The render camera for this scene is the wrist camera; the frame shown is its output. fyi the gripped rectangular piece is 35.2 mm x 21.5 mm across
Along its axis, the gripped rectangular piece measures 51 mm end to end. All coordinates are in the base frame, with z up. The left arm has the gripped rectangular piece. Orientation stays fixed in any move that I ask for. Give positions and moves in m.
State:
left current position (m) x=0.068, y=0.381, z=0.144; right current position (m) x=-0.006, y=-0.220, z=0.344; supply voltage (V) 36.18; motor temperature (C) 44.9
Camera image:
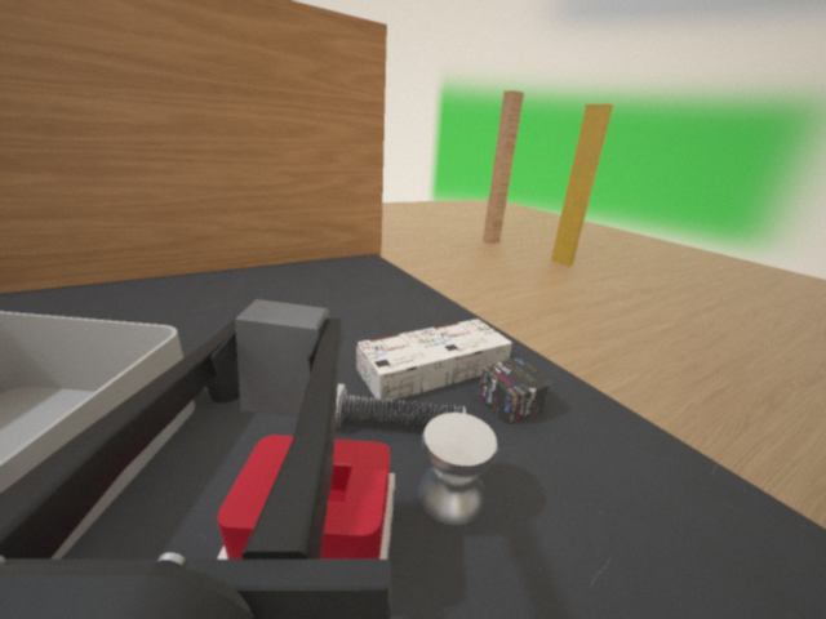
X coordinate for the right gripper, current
-0.006 m
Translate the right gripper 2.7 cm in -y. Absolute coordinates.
x=-0.006, y=-0.247, z=0.344
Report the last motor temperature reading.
44.9 C
